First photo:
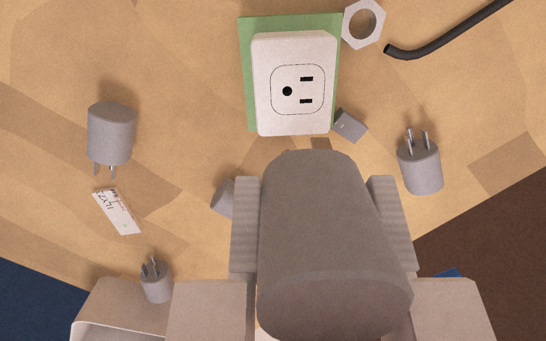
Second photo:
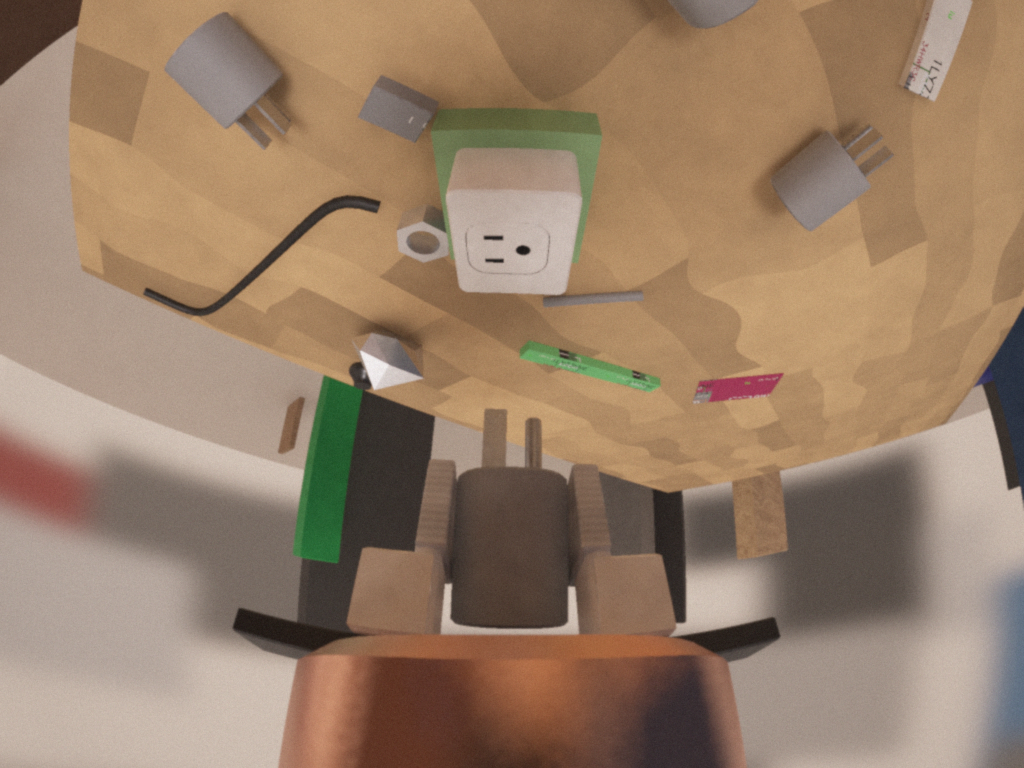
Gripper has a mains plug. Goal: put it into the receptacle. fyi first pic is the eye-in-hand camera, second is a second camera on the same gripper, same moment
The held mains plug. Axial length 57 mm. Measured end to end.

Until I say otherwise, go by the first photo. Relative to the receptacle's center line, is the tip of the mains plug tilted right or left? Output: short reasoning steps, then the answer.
Tip at (303, 153)
50 mm back along its center line: (326, 282)
If it were straight, that would be at (331, 273)
The difference has a component of 7.0 px left
At about 4.78 px/mm, that's 7.0 / 4.78 = 1.5 mm
Its tail end leans asin(1.5 / 50) = 2° that way, so its tip points right
Answer: right

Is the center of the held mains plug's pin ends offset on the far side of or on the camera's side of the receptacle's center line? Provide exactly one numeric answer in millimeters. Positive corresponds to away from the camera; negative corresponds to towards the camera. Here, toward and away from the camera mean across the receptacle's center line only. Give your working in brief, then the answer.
The first photo: tip at (303, 153), receptacle at (297, 90)
The second photo: tip at (513, 419), receptacle at (507, 249)
Let g be the gap along the axis, d the offset away from the first photo's camera, and s the offset to the right in the first photo
s ≈ -4.9 mm
In the first photo it looks 21.7 mm out along the axis: 0.3 g + 0.95 d + 0.05 s = 21.7
In the second photo it looks 47.6 mm out along the axis: 0.72 g - 0.66 d + 0.21 s = 47.6
Solving: g = 68.8 mm, d = 1.4 mm
Answer: 1.4

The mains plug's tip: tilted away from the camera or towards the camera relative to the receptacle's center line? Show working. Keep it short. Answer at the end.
If it were straight, the mains plug would be seen about 31° from end-on
It's seen about 34° from end-on
Its tail end leans 34 - 31 = 3° away from the camera, so its tip points towards the camera
Answer: towards
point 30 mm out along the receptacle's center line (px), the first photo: (303, 109)
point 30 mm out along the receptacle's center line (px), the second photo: (503, 314)
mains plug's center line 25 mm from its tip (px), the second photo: (511, 504)
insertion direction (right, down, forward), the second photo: [0.03, -0.91, 0.42]
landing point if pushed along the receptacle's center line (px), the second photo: (519, 245)
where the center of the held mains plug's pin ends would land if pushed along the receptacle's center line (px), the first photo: (289, 95)

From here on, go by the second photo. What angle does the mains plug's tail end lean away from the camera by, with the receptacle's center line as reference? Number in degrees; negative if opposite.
-3

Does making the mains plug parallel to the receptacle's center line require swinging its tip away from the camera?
no
